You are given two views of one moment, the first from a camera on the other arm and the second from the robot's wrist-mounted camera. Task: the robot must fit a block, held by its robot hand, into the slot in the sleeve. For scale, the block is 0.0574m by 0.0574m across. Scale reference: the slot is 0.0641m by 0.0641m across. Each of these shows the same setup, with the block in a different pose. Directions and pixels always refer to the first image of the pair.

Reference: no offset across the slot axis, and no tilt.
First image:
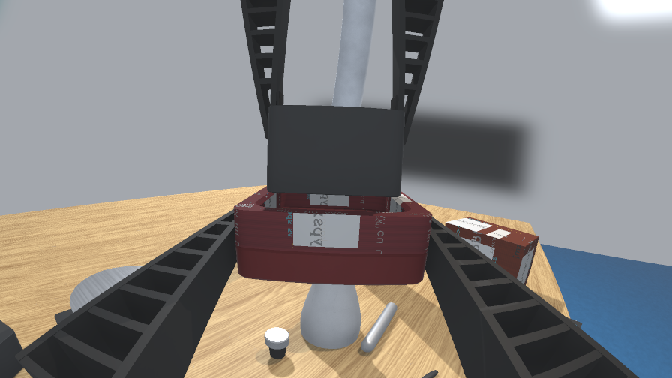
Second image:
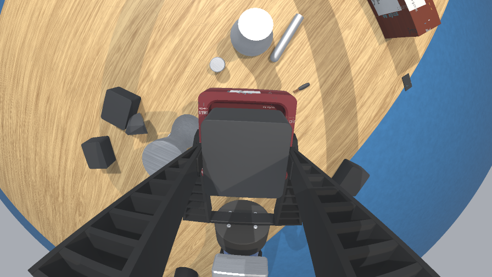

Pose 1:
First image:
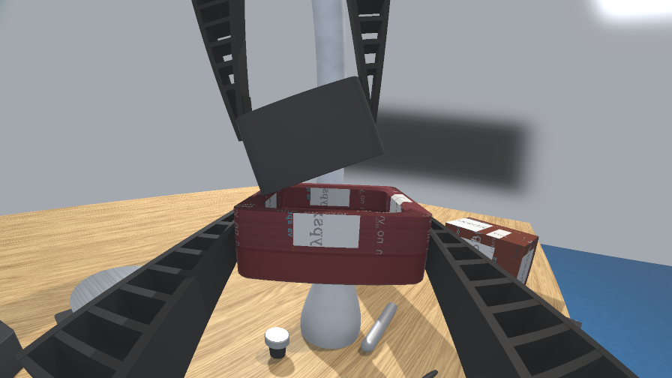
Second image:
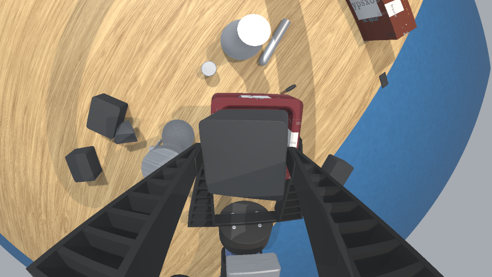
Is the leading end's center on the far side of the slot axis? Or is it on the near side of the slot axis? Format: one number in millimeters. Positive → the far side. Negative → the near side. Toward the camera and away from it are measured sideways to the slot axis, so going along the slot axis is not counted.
4.3

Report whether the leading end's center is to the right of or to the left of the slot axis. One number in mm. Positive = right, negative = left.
-6.3

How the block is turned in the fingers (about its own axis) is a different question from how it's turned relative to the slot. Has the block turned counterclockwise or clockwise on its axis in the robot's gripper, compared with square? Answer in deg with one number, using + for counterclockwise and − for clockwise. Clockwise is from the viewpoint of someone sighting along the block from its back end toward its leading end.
4.4
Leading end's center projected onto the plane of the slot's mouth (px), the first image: (321, 193)
